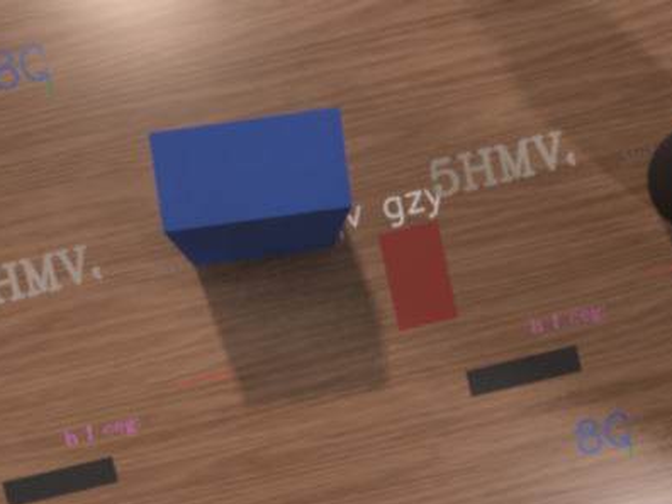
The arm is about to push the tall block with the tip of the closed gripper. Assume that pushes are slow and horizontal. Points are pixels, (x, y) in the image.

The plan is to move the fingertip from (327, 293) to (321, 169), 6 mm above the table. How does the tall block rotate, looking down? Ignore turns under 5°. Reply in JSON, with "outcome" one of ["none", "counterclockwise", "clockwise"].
{"outcome": "counterclockwise"}
